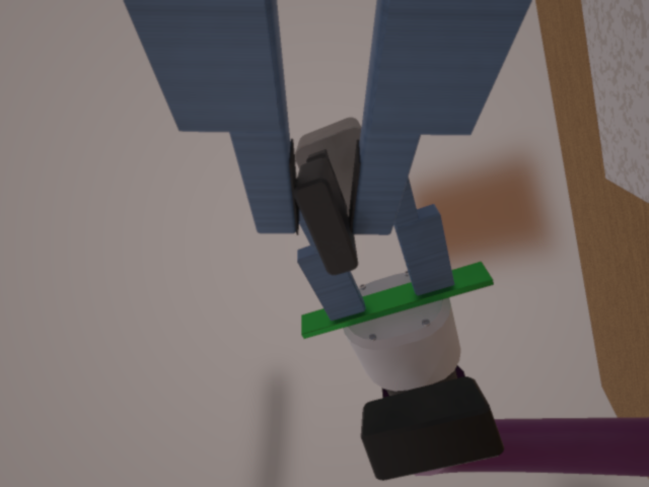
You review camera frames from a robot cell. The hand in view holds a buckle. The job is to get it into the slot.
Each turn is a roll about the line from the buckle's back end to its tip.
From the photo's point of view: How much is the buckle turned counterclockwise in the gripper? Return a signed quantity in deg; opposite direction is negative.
20.6

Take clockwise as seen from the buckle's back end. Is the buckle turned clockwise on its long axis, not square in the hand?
no

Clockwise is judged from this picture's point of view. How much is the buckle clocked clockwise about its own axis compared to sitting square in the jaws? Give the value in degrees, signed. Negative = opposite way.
-20.6

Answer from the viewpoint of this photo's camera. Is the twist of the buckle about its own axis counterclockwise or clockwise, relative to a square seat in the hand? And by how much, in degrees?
counterclockwise, 20.6°
